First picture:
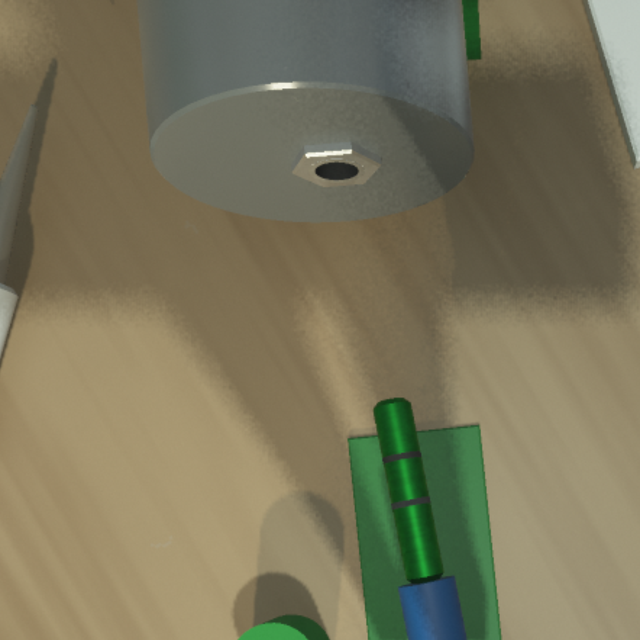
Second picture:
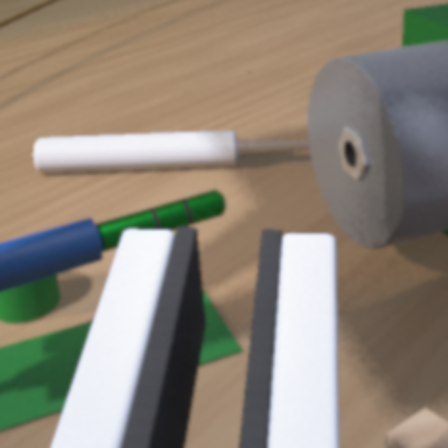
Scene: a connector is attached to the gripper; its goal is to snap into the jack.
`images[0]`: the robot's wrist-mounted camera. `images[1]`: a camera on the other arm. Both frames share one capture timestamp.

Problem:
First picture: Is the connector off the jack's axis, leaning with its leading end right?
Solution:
no

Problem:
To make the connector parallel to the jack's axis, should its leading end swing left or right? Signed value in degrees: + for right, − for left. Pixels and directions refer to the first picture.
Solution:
6

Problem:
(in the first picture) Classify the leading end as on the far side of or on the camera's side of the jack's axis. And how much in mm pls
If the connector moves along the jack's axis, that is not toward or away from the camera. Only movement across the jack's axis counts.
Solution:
1.3 mm to the far side

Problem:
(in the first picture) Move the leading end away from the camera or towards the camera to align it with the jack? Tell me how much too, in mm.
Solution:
1.3 mm towards
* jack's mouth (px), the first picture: [336, 171]
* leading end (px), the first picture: [390, 400]
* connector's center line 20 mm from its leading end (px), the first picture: [414, 521]
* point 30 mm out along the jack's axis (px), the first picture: [352, 357]
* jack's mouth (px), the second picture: [350, 154]
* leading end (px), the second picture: [222, 201]
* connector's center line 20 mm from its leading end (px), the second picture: [140, 225]
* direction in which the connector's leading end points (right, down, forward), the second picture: [0.85, -0.22, 0.48]
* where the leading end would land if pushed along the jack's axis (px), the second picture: [360, 169]
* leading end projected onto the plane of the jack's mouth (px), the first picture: [371, 173]

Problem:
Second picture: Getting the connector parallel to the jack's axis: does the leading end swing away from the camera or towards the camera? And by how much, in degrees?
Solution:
5° towards

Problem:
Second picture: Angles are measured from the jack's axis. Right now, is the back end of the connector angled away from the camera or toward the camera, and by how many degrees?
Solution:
Toward the camera, 5 degrees
